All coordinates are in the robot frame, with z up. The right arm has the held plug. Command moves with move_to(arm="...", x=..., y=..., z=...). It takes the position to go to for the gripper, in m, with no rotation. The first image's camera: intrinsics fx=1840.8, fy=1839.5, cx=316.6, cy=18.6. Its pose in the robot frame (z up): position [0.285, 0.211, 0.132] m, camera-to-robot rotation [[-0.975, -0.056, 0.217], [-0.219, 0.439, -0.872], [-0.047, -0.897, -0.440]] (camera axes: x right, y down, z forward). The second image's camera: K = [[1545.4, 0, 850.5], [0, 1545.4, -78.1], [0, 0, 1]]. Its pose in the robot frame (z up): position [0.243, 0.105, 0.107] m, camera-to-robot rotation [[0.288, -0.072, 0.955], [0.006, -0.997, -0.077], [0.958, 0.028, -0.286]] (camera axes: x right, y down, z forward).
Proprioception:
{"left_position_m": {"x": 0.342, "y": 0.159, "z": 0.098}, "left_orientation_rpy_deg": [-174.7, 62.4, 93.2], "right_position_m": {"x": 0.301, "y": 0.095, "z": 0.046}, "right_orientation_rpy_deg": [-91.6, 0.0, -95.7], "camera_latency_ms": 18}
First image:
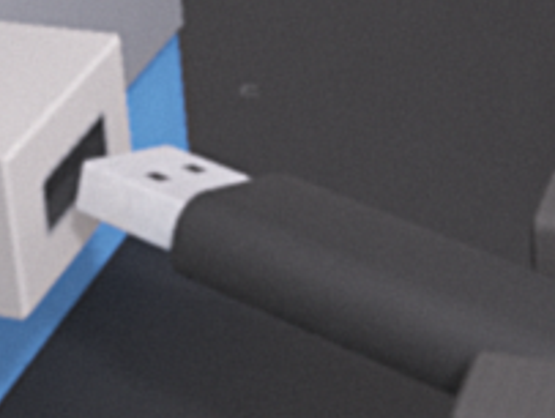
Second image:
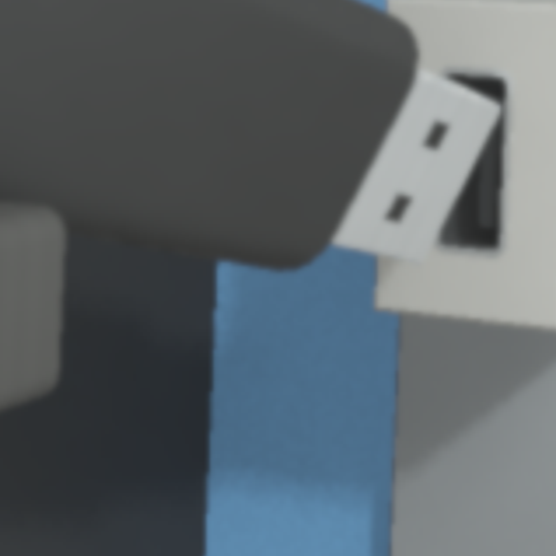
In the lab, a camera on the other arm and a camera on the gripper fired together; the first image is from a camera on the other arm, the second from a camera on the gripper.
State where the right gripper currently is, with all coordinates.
{"x": 0.301, "y": 0.095, "z": 0.046}
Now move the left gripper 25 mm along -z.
move_to(arm="left", x=0.342, y=0.159, z=0.073)
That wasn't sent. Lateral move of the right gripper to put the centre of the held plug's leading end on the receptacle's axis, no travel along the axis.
move_to(arm="right", x=0.301, y=0.095, z=0.046)
